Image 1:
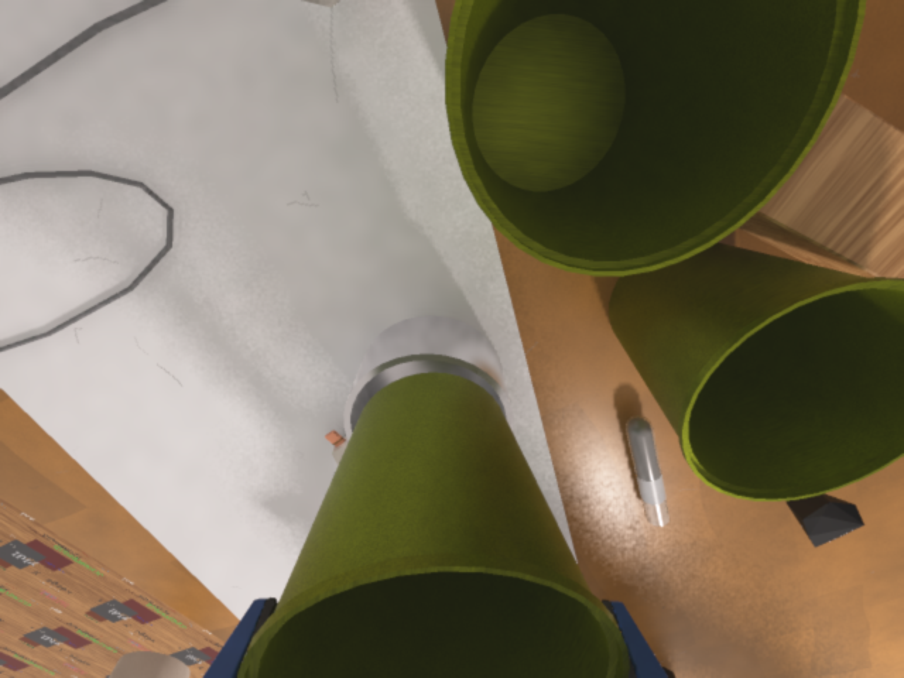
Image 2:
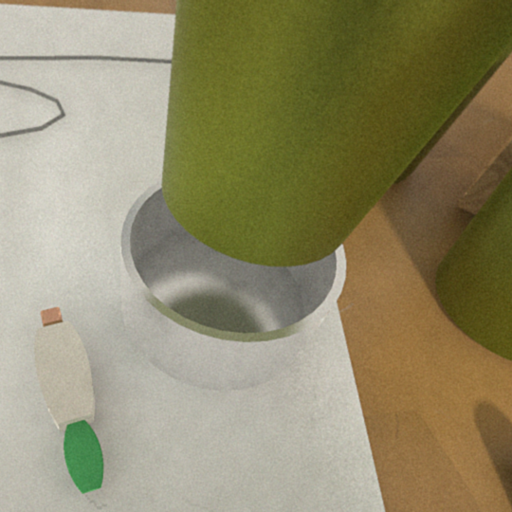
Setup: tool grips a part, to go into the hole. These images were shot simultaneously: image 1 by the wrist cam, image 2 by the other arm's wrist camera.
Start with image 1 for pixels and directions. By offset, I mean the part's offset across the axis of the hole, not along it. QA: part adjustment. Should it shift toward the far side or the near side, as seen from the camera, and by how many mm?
Far side, 6.6 mm

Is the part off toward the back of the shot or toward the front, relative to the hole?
Toward the front

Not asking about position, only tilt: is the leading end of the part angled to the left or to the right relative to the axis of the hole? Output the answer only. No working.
Left

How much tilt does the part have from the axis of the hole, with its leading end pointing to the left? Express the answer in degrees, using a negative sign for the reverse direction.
3

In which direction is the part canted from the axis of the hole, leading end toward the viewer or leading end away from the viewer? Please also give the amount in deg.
Away, 5°

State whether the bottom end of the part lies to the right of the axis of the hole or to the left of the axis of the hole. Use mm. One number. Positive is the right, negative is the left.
1.5

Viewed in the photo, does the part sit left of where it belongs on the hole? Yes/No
No
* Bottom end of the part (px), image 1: (432,439)
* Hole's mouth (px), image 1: (428,427)
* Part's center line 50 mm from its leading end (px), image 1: (436,585)
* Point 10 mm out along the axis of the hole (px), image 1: (427,446)
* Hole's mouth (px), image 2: (232,242)
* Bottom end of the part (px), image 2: (255,194)
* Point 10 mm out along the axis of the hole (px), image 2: (239,218)
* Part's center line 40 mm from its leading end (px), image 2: (318,38)
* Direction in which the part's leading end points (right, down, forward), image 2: [-0.12, 0.61, 0.78]
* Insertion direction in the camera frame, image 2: [-0.04, 0.57, 0.82]
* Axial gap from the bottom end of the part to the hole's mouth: 13.6 mm
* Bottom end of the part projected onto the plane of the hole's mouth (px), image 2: (244,228)
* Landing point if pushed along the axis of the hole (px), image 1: (433,413)

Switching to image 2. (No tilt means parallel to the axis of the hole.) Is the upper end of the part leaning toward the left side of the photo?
No

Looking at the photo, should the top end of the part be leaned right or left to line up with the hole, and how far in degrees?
Left, 3°
